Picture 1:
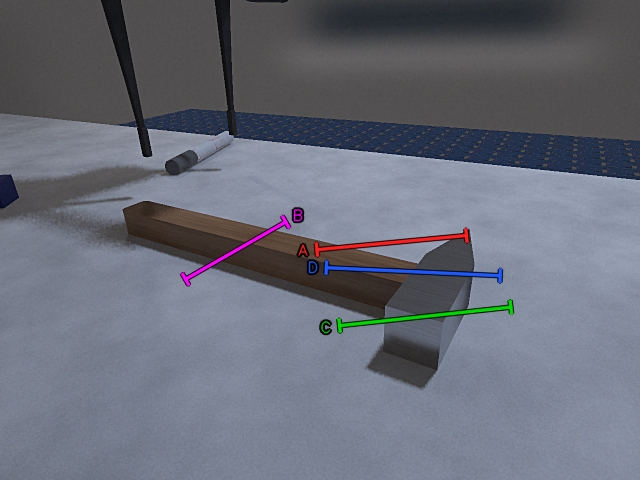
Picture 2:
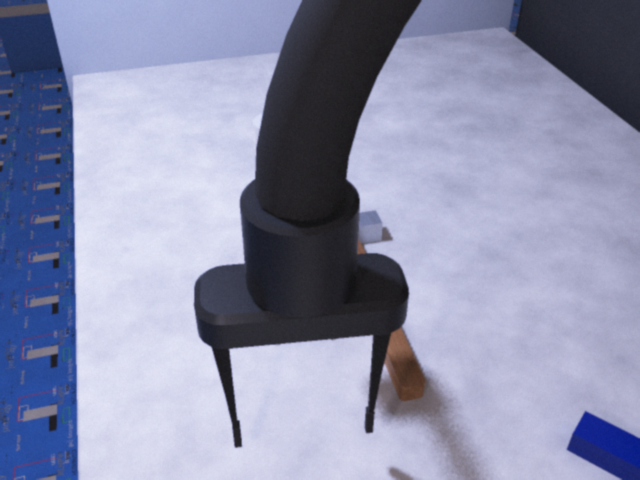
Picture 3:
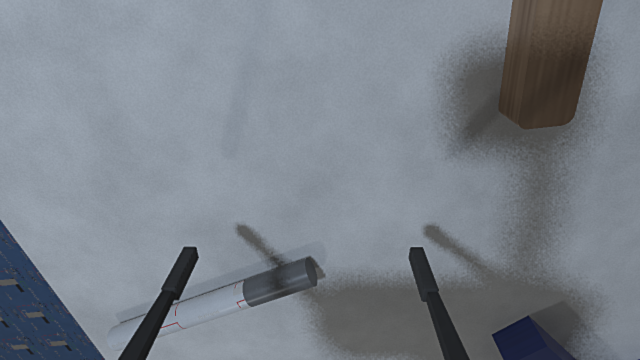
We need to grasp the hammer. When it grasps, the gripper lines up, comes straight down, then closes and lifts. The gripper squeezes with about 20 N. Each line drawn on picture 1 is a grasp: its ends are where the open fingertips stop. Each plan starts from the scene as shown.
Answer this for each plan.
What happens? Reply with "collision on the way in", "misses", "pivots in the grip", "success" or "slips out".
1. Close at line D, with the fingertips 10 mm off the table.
collision on the way in
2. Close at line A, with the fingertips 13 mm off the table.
collision on the way in
